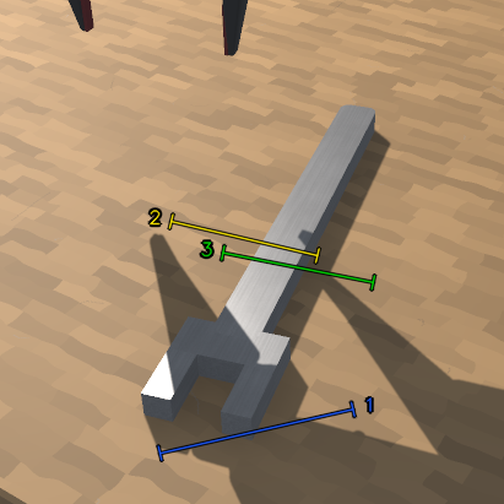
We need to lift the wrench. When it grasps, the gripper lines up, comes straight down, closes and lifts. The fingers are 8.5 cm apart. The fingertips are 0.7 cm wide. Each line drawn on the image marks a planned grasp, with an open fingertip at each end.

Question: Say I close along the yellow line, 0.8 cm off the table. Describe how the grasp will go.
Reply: It's held firmly, and lifts cleanly.
